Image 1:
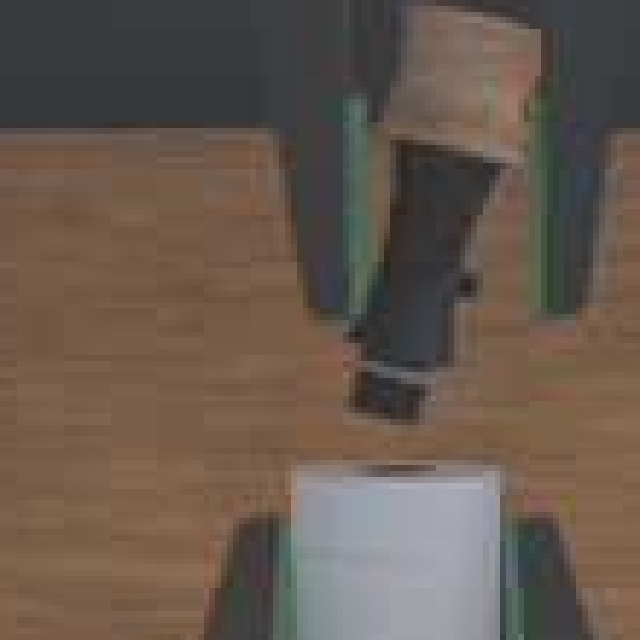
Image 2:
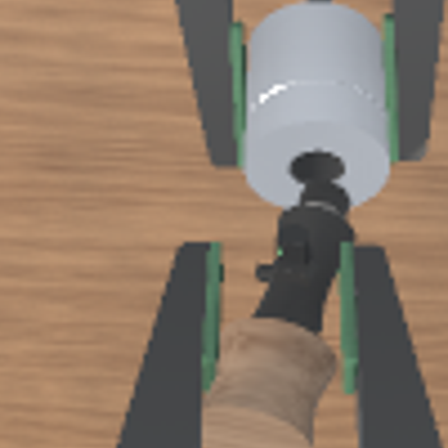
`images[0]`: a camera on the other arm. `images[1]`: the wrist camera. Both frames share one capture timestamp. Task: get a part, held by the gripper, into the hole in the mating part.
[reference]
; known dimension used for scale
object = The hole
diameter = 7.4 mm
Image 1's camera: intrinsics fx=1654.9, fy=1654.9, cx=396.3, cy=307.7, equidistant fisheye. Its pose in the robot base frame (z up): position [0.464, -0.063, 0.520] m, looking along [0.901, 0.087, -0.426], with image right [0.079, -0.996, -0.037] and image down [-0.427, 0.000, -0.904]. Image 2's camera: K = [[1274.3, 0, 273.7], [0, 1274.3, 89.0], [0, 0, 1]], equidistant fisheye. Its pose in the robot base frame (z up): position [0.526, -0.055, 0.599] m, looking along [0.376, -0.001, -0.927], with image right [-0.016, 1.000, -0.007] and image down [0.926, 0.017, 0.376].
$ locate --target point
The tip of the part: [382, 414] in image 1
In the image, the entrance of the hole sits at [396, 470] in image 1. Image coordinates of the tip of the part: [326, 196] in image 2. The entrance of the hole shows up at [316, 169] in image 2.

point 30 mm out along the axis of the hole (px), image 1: [396, 167]
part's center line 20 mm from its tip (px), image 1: [431, 217]
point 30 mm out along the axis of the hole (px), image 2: [318, 350]
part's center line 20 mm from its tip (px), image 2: [291, 311]
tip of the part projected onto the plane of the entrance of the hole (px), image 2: [326, 165]
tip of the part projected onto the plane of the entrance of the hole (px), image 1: [382, 471]
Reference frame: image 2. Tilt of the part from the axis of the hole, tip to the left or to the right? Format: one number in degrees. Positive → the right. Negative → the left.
+14
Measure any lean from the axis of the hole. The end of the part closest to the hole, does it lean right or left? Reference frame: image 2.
It leans right.
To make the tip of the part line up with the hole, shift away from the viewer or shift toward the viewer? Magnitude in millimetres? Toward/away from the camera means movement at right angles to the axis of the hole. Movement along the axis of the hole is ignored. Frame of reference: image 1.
1 mm away
